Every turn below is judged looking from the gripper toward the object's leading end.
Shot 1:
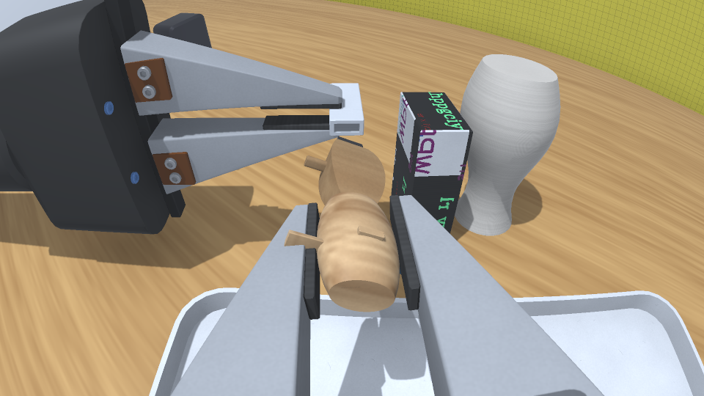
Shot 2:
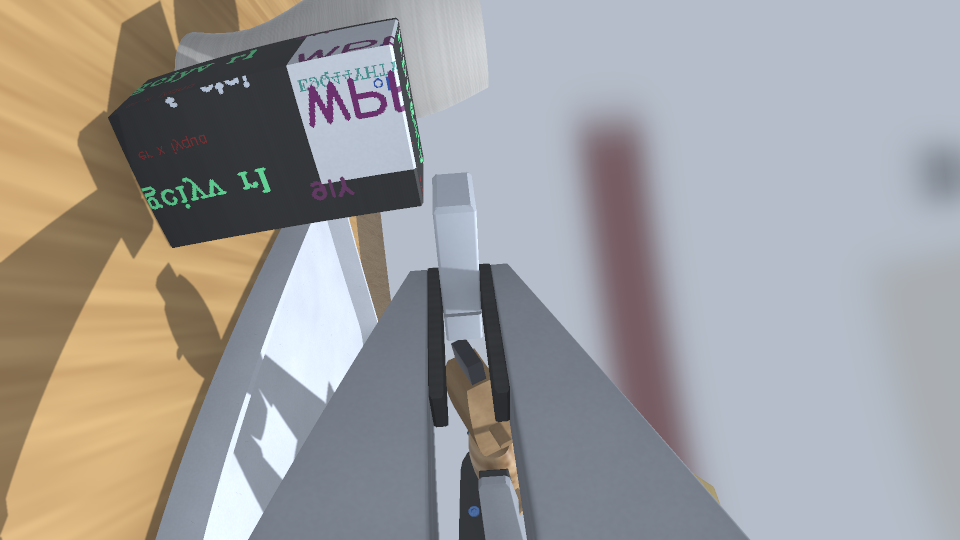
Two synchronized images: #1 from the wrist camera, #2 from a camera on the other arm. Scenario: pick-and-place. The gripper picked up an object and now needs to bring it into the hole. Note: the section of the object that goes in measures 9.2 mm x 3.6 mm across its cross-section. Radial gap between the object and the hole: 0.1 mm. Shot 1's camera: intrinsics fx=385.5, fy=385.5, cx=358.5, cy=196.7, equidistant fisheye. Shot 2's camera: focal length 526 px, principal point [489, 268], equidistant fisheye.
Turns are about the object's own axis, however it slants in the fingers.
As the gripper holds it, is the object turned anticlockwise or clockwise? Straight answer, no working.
Clockwise
